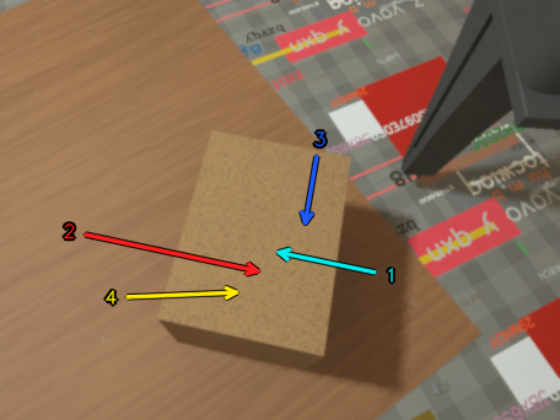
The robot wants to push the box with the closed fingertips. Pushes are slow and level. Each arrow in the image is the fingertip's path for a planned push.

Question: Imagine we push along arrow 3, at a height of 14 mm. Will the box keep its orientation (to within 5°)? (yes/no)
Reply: no

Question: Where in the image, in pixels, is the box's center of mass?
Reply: [258, 255]

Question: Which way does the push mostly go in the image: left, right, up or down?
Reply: down

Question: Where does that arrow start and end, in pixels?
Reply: From [316, 156] to [305, 222]
